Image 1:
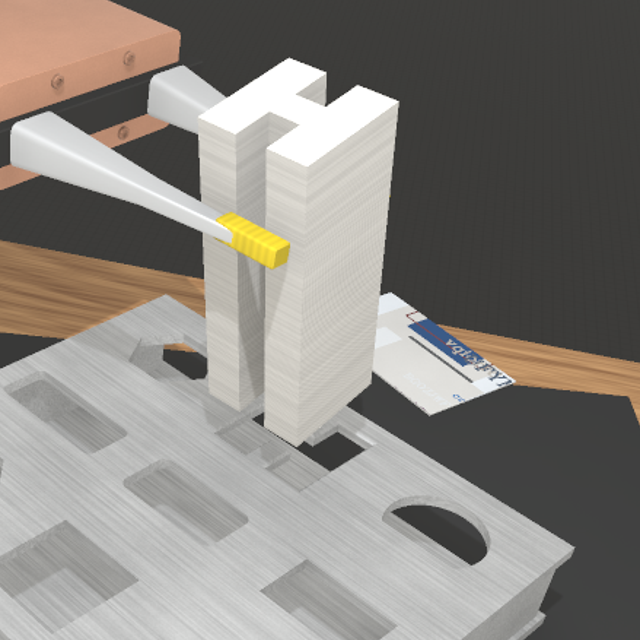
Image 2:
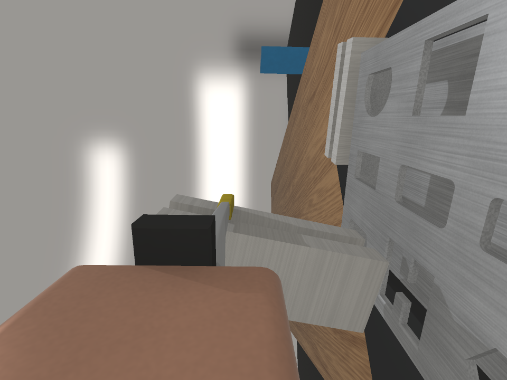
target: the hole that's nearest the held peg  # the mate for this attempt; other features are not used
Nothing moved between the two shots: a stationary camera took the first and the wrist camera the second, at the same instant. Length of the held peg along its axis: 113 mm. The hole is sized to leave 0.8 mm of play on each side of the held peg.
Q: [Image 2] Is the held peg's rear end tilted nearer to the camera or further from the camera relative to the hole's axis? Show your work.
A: If it were straight, the held peg would be seen about 68° from end-on
It's seen about 62° from end-on
Its rear end leans 68 - 62 = 6° nearer to the camera, so its leading end points further from the camera
Answer: Nearer
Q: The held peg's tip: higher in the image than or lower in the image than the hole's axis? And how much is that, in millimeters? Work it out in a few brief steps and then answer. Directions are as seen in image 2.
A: Leading end at (358, 276), hole at (401, 287)
Gap along the axis ≈ 26.1 mm
Pushed straight in, it lands at (403, 276)
Its miss has a component of 11.3 px toward the top of the picture
Scale that way ≈ 1.85 px/mm
Offset = 11.3 / 1.85 = 6.1 mm
Answer: 6.1 mm higher
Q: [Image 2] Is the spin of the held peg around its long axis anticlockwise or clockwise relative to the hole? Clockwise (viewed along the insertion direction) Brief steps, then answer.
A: Across its leading end, its midline runs from (348, 306) to (370, 244)
Matched to the hole, that would run from (347, 305) to (370, 244)
So it's rolled about 2° anticlockwise
Answer: Anticlockwise
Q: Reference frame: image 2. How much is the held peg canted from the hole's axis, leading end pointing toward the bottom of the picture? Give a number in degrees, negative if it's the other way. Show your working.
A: Leading end at (358, 276)
50 mm back along its center line: (274, 260)
If it were straight, that would be at (271, 276)
The difference has a component of 15.2 px toward the top of the picture
At about 1.85 px/mm, that's 15.2 / 1.85 = 8.2 mm
Its rear end leans asin(8.2 / 50) = 9° that way, so its leading end points toward the bottom of the picture
Answer: 9
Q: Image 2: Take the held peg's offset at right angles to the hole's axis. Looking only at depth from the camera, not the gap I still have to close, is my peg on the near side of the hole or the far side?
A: It's on the near side.
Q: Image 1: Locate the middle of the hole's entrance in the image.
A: (293, 437)
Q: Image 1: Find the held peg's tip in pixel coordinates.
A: (289, 388)
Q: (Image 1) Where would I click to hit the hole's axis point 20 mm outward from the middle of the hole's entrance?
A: (302, 394)
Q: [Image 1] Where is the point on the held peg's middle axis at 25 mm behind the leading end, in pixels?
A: (290, 336)
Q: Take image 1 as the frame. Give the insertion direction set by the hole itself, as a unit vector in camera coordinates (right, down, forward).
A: [-0.05, 0.76, 0.65]
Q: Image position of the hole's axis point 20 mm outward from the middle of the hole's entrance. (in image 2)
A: (367, 287)
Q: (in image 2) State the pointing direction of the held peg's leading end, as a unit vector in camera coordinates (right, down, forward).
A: [0.98, 0.20, 0.07]
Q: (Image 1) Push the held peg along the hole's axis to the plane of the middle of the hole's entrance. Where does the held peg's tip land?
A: (278, 444)
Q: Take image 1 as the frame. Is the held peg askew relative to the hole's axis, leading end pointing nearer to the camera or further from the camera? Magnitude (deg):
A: 10° further
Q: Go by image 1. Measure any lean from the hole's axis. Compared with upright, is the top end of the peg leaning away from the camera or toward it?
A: toward
